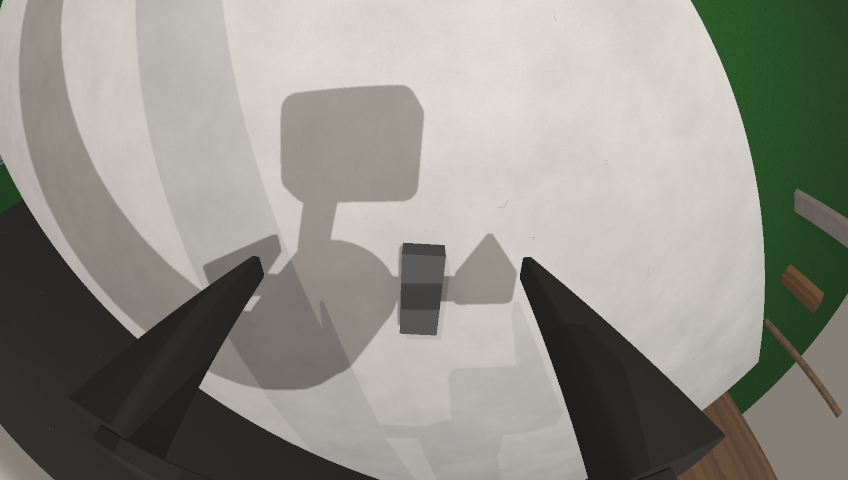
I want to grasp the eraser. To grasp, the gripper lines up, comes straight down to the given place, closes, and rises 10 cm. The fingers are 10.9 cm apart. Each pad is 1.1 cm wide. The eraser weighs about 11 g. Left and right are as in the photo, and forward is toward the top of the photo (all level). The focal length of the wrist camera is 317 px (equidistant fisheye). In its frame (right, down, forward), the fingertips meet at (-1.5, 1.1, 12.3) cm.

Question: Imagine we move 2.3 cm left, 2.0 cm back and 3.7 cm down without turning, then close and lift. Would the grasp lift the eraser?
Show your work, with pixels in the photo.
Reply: Open fingertips: (262, 260) and (454, 262)
Their height above the table: 0.6 cm
Way in: clear.
The fingers overlap it by 0.6 cm from their tips.
They only catch its edge, so the first finger pushes it aside.
Answer: No.
